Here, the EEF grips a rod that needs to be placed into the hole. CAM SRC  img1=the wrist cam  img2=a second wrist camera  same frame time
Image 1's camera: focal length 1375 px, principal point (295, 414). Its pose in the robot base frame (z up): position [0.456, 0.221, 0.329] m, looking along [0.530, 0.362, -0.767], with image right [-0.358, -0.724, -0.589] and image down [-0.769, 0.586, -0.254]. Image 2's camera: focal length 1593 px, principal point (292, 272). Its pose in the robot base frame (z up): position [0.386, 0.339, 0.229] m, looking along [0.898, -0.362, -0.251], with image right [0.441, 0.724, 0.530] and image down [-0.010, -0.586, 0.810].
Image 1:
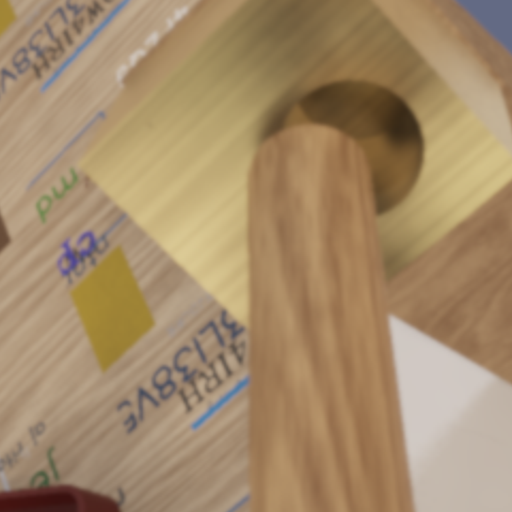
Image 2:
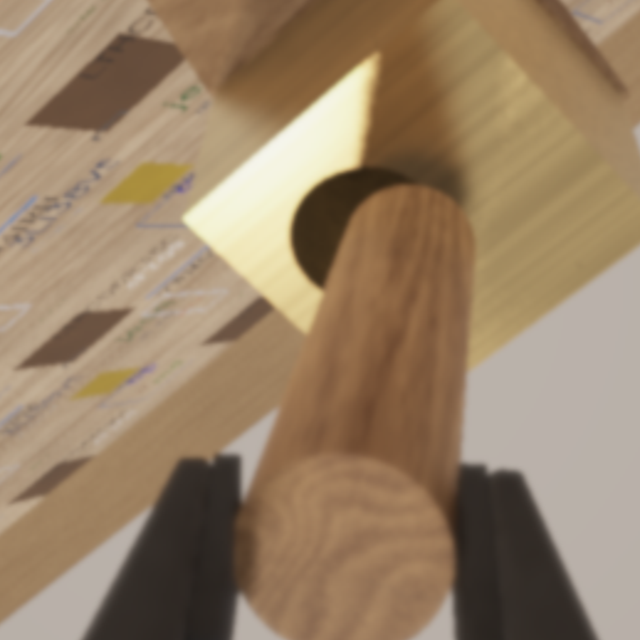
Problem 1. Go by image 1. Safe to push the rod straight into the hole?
Not yet. Swing the rod's tail end 5 degrees to the left and 12 degrees toward the viewer, pivoting on its leading end. Shift the rod 6.0 mm to the right and 2.4 mm toward the viewer. Then guide it straight in.
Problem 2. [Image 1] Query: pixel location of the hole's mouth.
(351, 152)
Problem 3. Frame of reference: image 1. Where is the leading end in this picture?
(309, 179)
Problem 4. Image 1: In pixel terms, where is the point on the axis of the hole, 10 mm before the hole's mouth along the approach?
(350, 173)
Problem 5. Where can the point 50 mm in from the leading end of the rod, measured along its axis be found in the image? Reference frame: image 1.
(324, 397)
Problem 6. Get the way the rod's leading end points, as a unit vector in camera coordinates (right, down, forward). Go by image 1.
[-0.03, -0.65, 0.76]
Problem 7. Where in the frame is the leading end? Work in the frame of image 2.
(409, 249)
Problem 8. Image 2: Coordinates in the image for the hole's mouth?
(365, 236)
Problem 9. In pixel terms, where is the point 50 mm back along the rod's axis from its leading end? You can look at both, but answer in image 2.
(382, 371)
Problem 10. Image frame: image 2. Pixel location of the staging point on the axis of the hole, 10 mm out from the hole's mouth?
(364, 270)
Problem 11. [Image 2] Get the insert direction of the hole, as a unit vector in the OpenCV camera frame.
[0.05, -0.48, 0.88]
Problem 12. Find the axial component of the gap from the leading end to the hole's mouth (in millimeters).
7.2 mm
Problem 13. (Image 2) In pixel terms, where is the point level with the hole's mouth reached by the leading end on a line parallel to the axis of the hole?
(409, 225)
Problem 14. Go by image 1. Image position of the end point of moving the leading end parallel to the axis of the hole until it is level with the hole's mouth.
(311, 164)
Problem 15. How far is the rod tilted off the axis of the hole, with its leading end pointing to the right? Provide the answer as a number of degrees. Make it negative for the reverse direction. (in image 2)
4
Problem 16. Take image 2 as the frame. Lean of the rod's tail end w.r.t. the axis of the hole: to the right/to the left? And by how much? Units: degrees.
Left, 4 degrees
